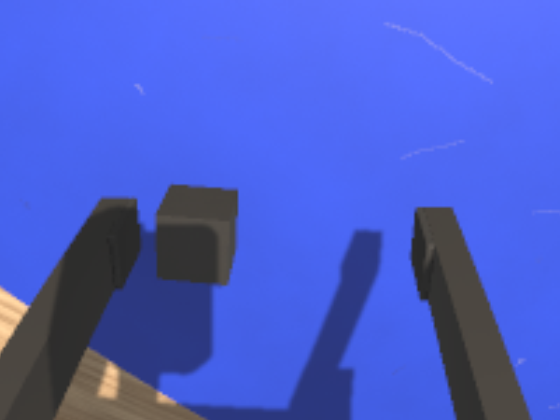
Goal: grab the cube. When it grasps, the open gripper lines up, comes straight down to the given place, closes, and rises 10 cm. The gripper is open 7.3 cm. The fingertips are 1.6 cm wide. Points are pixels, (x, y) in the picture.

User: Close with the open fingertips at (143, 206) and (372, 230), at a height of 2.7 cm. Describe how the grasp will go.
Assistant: The fingers miss it, and close on air.
